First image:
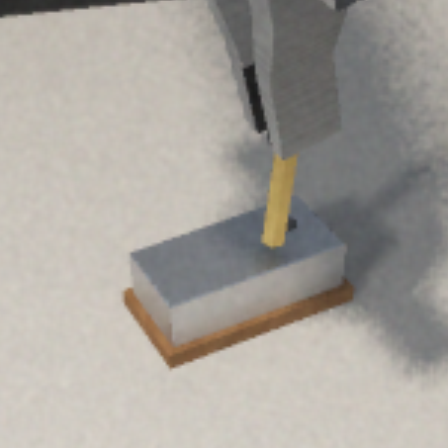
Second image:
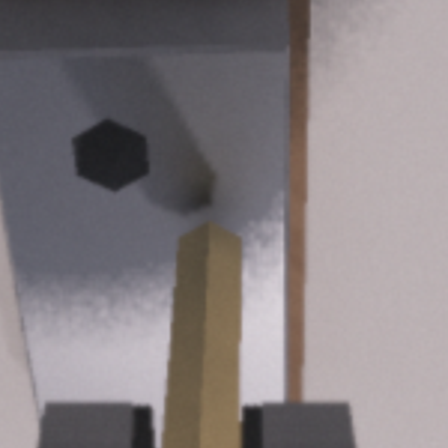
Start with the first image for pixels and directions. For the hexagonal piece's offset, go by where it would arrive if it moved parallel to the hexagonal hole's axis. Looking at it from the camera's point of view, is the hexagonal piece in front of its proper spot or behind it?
front
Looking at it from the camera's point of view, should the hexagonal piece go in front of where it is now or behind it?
behind
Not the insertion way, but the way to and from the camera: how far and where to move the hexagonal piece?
12.7 mm farther from the camera
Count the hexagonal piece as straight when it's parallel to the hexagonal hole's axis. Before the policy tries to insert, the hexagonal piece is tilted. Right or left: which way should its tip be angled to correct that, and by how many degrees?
Right, 7 degrees
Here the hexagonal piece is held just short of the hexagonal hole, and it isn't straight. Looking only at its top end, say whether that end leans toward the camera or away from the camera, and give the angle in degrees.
Away from the camera, 5°
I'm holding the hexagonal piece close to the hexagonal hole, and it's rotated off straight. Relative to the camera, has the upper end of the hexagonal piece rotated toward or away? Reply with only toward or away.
away
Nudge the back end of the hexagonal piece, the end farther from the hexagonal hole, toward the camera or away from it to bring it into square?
Toward the camera
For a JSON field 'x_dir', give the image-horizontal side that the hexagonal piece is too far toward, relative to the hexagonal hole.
left
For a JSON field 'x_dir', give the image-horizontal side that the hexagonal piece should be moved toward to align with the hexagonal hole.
right
